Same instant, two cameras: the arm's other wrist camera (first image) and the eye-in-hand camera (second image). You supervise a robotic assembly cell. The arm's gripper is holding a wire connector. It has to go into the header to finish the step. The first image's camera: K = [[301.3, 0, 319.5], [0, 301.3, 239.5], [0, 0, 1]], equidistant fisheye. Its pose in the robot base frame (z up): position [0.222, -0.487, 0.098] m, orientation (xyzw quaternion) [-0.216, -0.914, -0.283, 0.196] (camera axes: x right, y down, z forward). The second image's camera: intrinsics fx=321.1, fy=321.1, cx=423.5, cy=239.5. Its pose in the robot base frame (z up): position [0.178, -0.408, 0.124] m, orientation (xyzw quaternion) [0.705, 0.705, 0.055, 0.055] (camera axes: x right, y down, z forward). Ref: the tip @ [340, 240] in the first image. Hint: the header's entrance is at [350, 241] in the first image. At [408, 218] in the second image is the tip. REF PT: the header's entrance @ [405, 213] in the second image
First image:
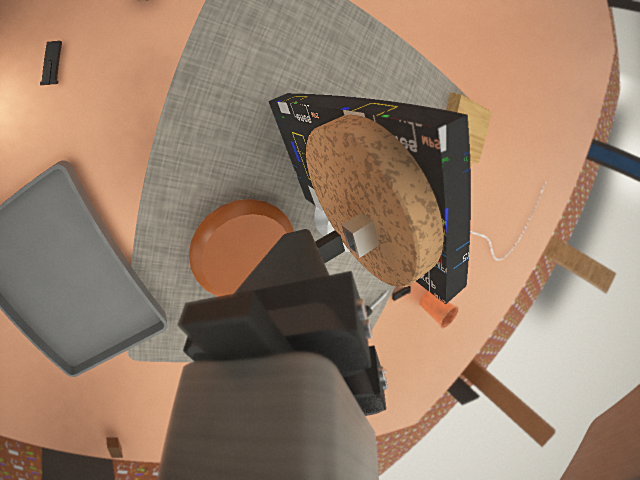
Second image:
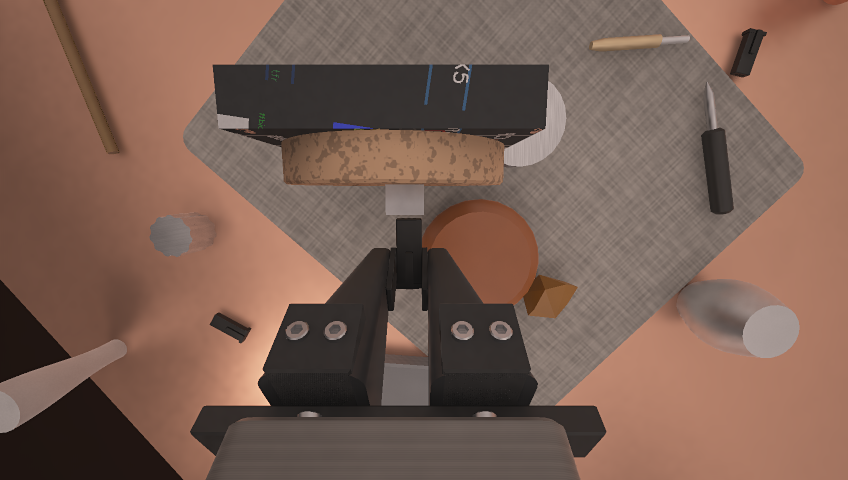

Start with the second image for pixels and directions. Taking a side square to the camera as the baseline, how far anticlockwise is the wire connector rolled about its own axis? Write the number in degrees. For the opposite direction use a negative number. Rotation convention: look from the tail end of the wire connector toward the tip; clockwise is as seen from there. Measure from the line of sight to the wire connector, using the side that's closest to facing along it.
+1
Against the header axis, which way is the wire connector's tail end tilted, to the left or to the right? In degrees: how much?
0°
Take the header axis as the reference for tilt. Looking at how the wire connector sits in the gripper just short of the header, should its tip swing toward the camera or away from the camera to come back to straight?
Its tip should swing 2° away from the camera.
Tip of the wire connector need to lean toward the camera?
No
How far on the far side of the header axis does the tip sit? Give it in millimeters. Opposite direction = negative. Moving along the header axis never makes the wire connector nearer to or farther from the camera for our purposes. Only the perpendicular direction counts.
+4.7
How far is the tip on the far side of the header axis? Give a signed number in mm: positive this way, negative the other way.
+4.7
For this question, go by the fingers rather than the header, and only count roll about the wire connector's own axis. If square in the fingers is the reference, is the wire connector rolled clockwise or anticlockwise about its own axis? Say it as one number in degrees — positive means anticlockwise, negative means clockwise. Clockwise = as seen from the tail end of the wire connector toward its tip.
-2
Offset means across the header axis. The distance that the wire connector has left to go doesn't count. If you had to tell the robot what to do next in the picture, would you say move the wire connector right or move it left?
I'd say move it left.
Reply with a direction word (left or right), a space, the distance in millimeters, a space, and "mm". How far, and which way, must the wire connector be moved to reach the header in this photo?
left 1.1 mm
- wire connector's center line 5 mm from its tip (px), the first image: [329, 246]
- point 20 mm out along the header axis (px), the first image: [306, 269]
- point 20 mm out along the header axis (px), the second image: [406, 272]
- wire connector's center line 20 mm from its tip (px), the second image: [409, 273]
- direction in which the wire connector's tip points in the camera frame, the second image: [0.00, -0.98, -0.19]
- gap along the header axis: 2.0 mm
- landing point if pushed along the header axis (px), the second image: [408, 212]
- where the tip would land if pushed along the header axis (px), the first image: [344, 237]
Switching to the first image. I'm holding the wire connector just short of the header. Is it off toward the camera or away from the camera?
It's off away from the camera.
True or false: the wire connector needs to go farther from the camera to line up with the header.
False
